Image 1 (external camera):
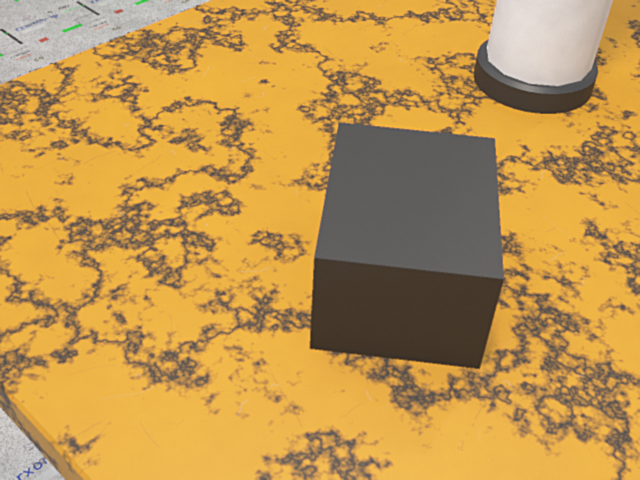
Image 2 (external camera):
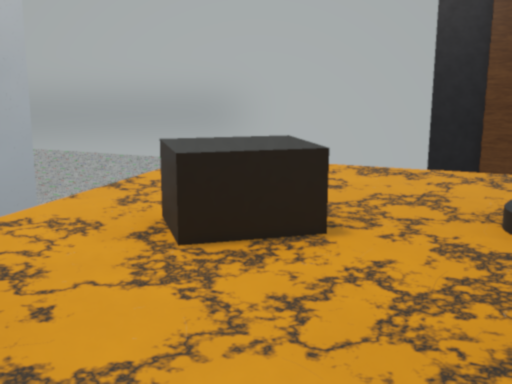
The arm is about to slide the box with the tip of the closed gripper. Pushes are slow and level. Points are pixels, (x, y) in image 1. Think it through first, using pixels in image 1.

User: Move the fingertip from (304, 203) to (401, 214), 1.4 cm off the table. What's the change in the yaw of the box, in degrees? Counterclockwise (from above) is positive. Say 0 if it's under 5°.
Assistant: Center of mass: (405, 239)
Looking along the push, its line passes 4.3 cm left of the center of mass.
Pushing on the left turns it clockwise.
Answer: -33
